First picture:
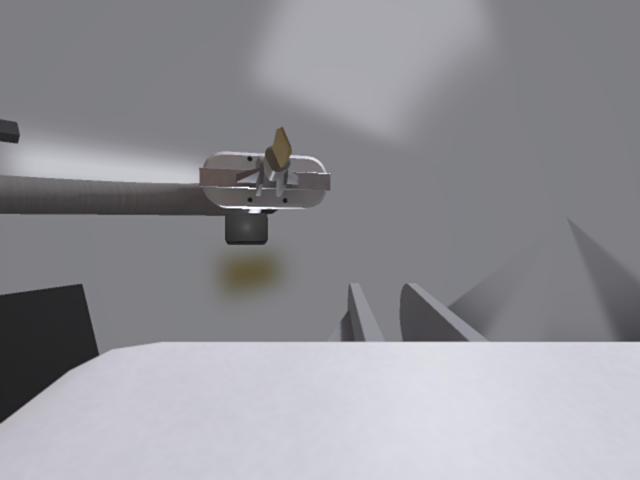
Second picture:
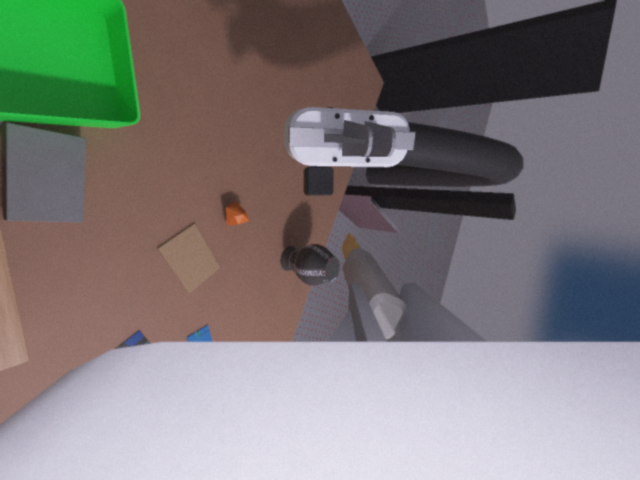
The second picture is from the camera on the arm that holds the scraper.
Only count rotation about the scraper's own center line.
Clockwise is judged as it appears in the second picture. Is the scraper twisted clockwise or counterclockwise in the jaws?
clockwise
